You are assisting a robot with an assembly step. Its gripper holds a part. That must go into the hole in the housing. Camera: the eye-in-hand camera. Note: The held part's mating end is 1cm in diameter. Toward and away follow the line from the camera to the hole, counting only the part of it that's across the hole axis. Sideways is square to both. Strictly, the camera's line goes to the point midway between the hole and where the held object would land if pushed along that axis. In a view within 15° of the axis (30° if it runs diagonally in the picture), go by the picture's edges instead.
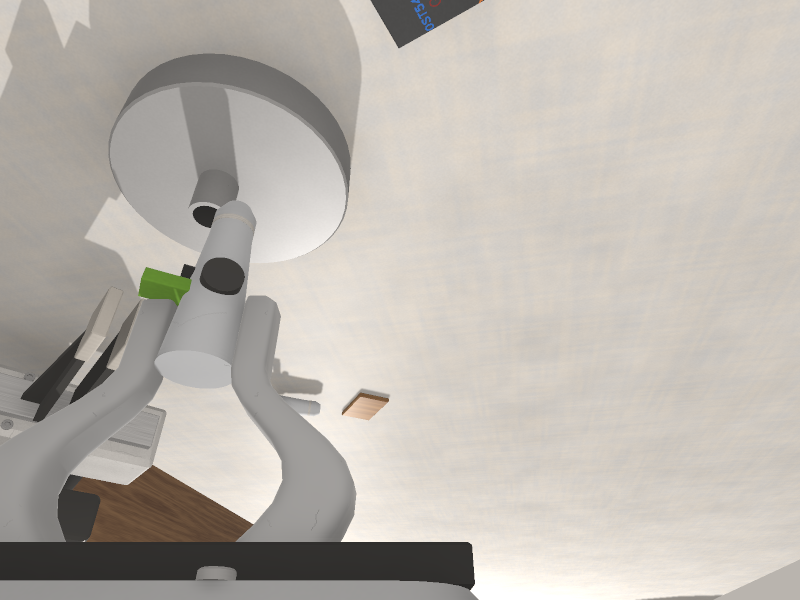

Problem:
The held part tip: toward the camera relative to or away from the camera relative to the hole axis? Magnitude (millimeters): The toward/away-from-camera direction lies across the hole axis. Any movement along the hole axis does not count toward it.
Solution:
Toward, 35.0 mm
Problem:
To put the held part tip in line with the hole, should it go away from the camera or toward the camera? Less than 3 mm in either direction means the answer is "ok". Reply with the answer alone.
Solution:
Away
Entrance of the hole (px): (209, 217)
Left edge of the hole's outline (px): (192, 212)
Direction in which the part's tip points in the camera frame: [0.00, -0.80, 0.59]
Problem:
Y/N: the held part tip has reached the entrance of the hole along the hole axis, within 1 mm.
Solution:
No
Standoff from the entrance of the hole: 26.4 mm
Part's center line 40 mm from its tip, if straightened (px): (202, 345)
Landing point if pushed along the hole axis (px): (255, 144)
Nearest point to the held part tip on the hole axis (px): (189, 280)
